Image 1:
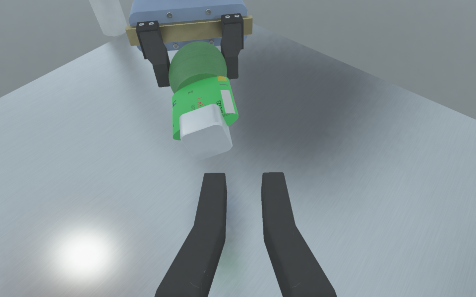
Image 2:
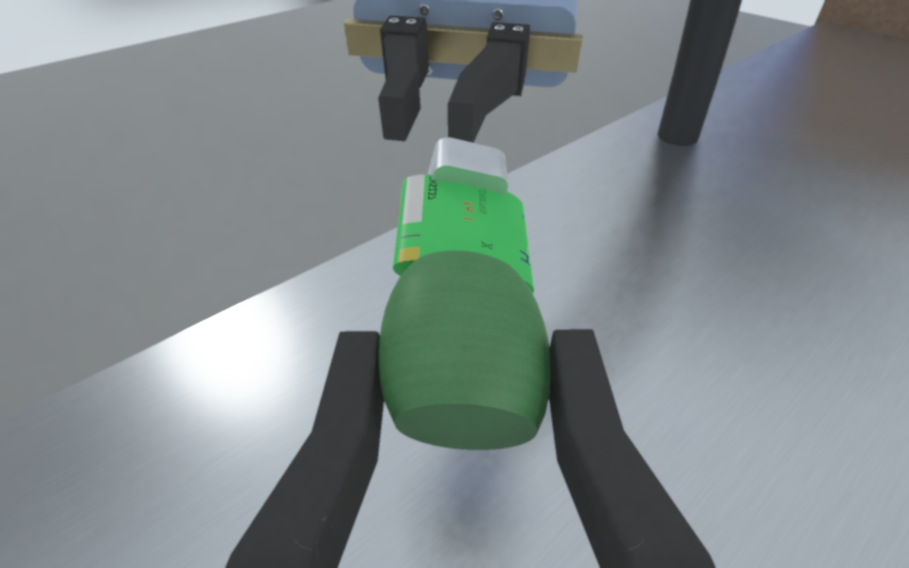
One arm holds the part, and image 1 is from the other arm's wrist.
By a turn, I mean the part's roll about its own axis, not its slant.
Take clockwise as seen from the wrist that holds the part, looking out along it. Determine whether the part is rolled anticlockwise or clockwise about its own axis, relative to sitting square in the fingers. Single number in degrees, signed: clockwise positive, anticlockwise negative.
16

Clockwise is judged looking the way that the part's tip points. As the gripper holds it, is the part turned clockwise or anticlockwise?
Clockwise
